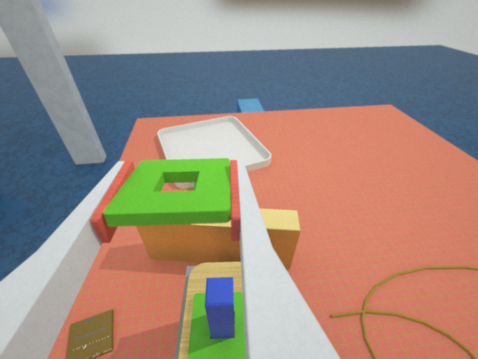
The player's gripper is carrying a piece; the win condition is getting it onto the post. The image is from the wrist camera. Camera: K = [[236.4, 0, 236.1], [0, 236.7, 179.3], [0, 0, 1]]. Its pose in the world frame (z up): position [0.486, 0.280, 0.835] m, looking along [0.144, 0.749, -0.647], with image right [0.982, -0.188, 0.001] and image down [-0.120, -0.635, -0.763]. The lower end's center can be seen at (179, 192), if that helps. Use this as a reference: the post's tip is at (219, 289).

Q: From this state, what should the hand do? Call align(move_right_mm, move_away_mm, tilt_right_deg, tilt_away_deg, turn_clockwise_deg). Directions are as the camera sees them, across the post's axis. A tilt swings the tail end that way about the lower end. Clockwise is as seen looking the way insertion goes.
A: align(8.7, -14.0, -2, -11, 0)

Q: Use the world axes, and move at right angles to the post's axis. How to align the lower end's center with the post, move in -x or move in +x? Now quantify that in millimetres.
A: +x, 9 mm

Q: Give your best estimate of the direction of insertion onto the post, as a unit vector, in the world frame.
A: [0.00, 0.00, -1.00]

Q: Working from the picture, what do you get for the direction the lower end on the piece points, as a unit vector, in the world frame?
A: [-0.02, -0.19, -0.98]

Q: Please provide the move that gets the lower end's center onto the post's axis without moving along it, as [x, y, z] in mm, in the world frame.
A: [9.4, -13.5, 0.0]
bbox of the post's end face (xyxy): [206, 277, 231, 303]
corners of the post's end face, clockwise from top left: (208, 278), (231, 277), (231, 302), (206, 303)
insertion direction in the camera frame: [0.00, 0.76, 0.65]
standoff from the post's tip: 45 mm
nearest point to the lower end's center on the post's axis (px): (212, 218)
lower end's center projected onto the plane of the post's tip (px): (195, 264)
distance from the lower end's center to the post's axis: 16 mm
